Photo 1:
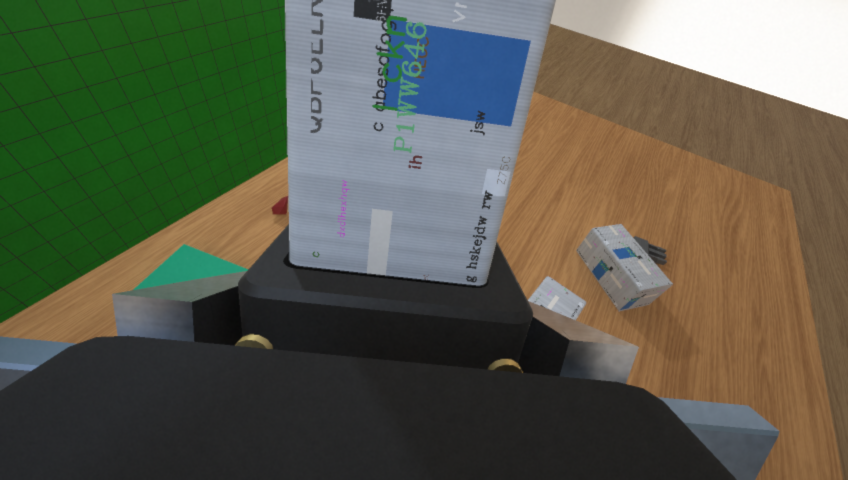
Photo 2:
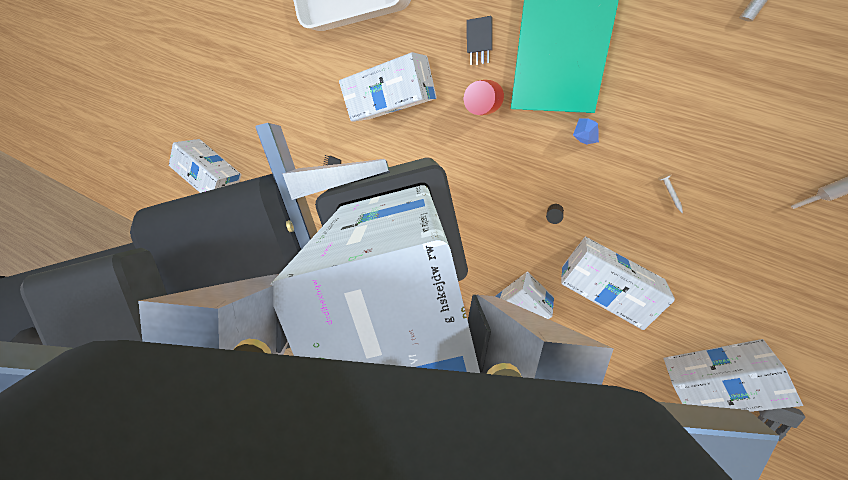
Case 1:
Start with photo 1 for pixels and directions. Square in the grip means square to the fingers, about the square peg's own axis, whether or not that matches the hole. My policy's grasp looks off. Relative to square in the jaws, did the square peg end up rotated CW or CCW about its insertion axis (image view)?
CCW
